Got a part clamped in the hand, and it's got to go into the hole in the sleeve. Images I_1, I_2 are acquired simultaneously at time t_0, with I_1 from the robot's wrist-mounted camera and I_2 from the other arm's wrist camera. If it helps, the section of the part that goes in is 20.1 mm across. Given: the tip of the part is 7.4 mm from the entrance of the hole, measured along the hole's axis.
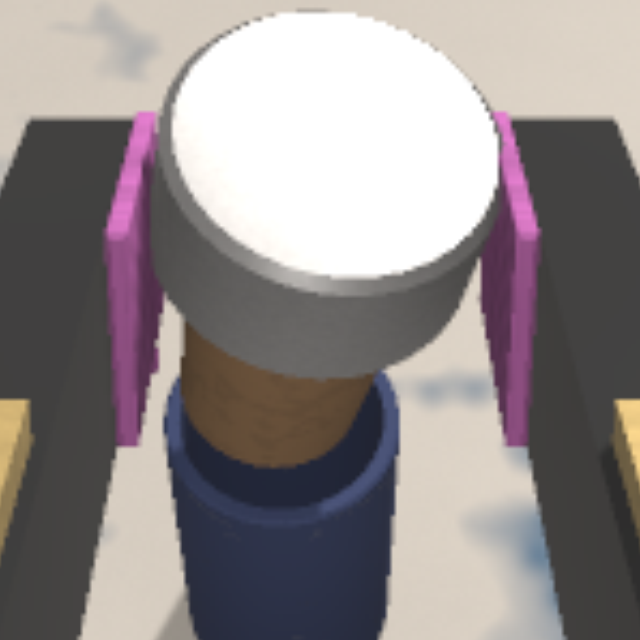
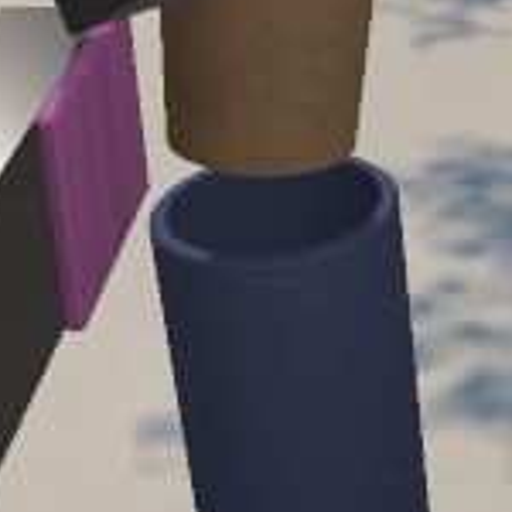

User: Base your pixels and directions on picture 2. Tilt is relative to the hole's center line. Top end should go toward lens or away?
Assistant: toward
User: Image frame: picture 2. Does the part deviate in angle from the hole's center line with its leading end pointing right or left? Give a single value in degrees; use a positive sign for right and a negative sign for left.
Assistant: -8.8
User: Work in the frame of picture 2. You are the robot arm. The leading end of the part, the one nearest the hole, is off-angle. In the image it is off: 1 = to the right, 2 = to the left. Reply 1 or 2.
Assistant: 2
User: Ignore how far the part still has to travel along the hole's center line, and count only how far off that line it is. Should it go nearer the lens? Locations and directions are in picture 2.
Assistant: No
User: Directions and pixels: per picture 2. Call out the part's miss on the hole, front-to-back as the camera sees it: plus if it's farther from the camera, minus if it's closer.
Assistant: -1 mm
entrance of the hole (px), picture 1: (281, 417)
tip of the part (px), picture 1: (270, 385)
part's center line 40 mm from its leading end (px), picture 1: (336, 140)
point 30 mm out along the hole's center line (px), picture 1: (275, 241)
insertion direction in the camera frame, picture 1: [0.00, 0.61, 0.79]
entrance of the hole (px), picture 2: (274, 202)
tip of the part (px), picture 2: (262, 139)
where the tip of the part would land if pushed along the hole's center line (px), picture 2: (271, 209)
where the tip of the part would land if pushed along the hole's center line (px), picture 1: (271, 424)
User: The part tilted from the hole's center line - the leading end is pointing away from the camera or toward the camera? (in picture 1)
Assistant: away
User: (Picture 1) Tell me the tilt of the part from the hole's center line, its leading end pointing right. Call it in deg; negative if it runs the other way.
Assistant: -8.8
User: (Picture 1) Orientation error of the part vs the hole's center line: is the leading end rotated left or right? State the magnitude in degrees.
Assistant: left, 8.8°
